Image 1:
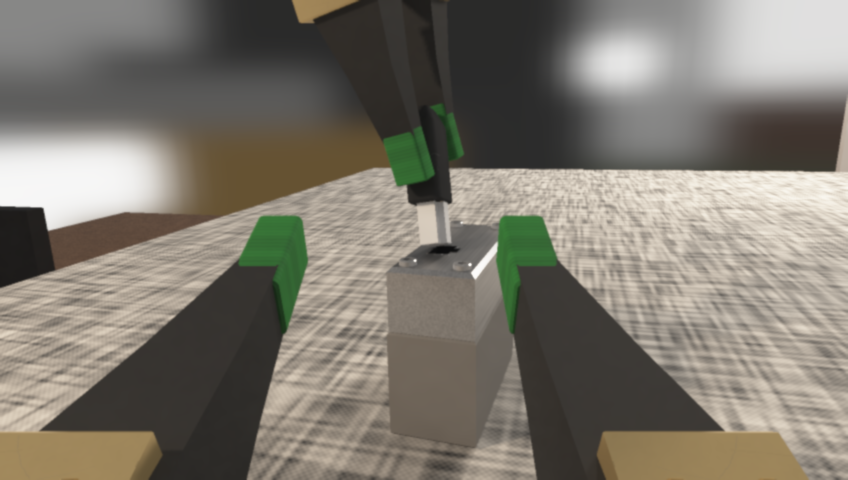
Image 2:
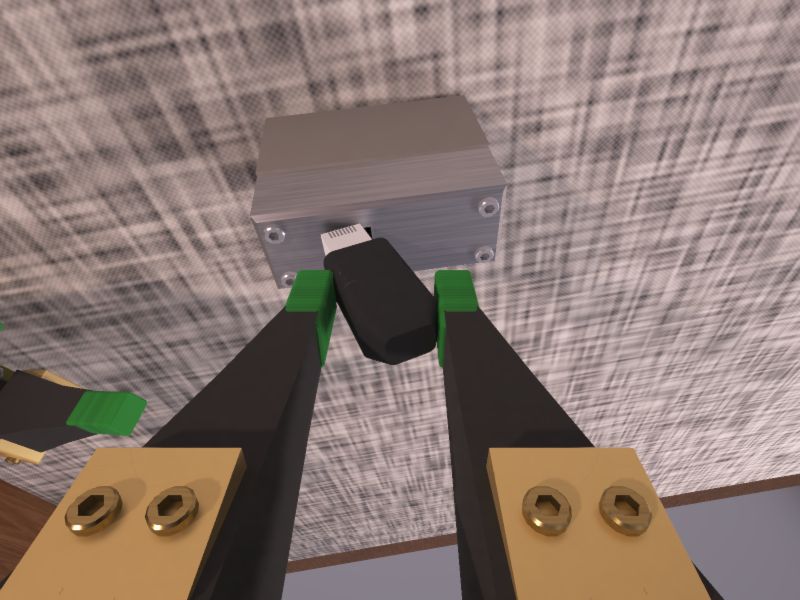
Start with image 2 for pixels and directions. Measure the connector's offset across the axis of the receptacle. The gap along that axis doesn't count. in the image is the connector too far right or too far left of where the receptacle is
too far left

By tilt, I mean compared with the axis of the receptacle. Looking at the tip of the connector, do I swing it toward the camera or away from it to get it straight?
Toward

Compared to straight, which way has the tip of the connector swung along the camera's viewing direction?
Away from the camera

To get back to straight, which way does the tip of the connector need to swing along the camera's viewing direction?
Toward the camera

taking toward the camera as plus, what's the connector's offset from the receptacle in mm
+2.1 mm

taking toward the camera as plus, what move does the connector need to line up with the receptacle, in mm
-2.1 mm

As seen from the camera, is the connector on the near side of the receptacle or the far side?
near

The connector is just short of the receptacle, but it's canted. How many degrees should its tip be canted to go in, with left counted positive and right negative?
-15°
